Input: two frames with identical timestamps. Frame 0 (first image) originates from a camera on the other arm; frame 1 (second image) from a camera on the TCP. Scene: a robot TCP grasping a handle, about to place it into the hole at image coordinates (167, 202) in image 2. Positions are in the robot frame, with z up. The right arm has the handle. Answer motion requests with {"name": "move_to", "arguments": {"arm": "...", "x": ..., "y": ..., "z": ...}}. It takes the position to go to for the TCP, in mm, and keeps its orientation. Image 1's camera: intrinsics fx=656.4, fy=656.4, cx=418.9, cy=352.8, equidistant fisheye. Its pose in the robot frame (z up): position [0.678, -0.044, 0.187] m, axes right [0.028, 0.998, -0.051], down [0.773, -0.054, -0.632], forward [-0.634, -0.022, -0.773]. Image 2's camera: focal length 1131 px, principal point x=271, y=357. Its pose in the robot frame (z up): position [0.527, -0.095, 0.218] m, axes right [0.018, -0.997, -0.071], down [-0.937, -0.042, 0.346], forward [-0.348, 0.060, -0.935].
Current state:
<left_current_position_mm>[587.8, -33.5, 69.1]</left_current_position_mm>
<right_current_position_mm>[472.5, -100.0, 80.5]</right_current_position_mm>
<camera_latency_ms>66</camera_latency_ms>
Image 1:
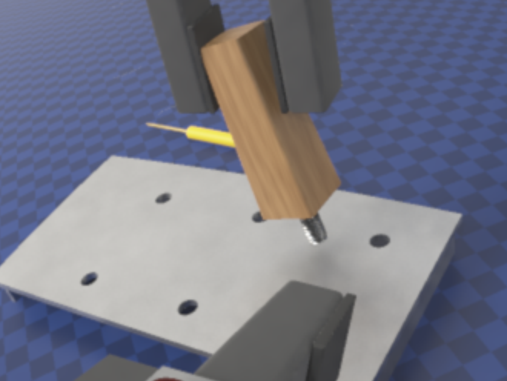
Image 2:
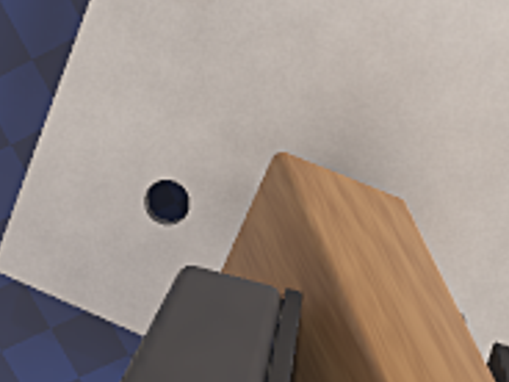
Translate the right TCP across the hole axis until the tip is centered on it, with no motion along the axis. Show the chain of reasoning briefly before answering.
Now at [472.5, -100.0, 80.5]
Move by [-1.6, 23.4, 0.0]
x: 472.5 - 1.6 = 470.9
y: -100.0 + 23.4 = -76.6
z: 80.5 + 0.0 = 80.5
So: {"name": "move_to", "arguments": {"arm": "right", "x": 470.9, "y": -76.6, "z": 80.5}}
